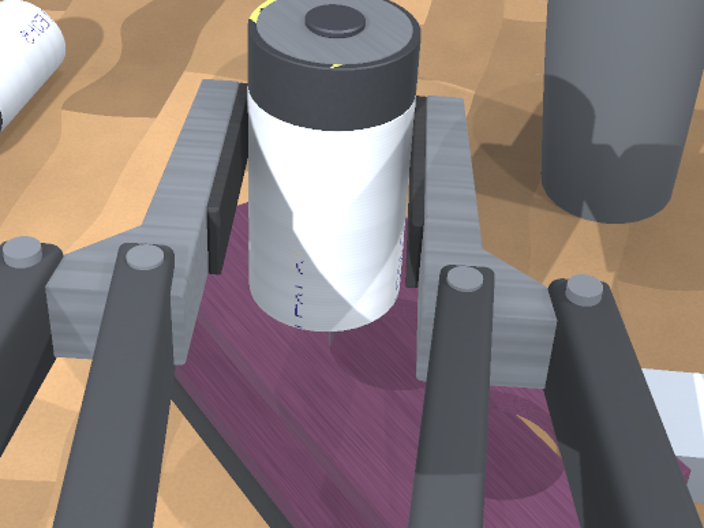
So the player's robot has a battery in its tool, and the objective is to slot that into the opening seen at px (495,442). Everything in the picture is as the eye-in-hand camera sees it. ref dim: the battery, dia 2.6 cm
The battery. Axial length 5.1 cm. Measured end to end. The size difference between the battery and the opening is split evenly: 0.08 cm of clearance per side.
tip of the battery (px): (324,283)
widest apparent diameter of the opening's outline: 146 px
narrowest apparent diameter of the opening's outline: 107 px
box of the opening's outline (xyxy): [423, 390, 568, 499]
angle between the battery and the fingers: 90°
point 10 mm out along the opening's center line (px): (502,405)
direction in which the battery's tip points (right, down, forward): [-0.08, 0.81, 0.59]
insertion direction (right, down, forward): [-0.09, 0.80, 0.60]
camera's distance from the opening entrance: 23.8 cm
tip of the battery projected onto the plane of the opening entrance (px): (317,421)
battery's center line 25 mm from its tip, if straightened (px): (331,165)
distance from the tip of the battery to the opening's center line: 34.2 mm
